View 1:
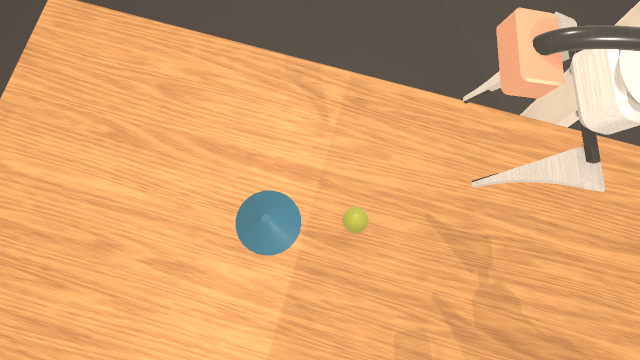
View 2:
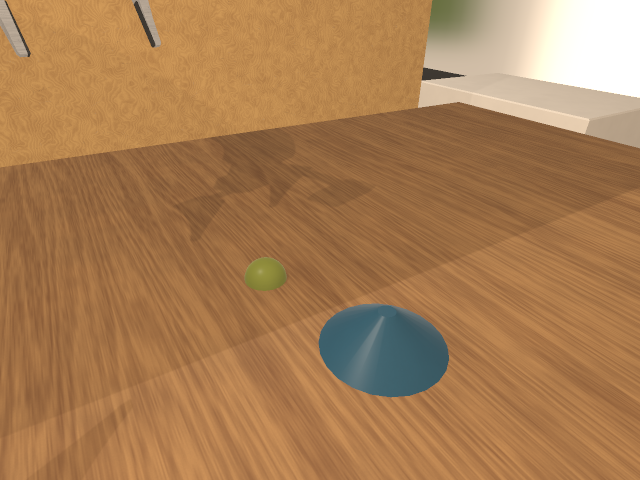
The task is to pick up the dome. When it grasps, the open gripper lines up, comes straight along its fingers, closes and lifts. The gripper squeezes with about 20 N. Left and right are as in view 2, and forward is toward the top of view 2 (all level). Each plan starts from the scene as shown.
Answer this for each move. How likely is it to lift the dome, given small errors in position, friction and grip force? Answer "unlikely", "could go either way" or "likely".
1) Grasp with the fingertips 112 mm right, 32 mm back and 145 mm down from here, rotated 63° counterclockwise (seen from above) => unlikely
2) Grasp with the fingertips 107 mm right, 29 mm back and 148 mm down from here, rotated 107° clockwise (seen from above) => could go either way
